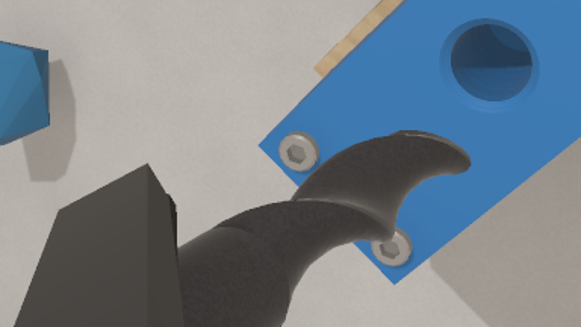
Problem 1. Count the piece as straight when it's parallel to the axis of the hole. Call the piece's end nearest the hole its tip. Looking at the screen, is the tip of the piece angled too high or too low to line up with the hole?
Too low

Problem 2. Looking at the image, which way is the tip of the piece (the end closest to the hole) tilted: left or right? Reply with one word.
right

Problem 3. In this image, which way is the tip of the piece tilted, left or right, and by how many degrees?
Right, 5 degrees

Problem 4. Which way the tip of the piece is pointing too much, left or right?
It points too much to the right.
